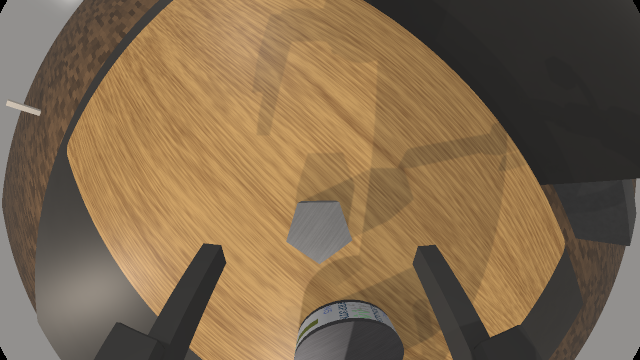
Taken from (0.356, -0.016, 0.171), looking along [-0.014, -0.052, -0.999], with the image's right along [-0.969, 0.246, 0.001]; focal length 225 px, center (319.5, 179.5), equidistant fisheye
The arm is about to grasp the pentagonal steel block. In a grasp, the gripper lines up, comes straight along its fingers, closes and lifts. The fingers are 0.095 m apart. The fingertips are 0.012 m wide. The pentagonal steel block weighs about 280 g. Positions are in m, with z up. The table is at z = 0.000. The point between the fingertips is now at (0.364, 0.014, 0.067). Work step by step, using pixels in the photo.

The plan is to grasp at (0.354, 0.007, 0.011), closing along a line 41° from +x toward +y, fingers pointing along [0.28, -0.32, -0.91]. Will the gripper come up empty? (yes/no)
Open fingertips: (294, 274) and (368, 169)
Their height above the table: 0.011 m
Way in: clear.
The fingers overlap it by 0.023 m from their tips.
Width at the pads: 0.037 m
Once gripped, the pads press on it about 20° from head-on.
Weight: about 280 g
Center of mass: (319, 227)
The pads can hold that.
Answer: no
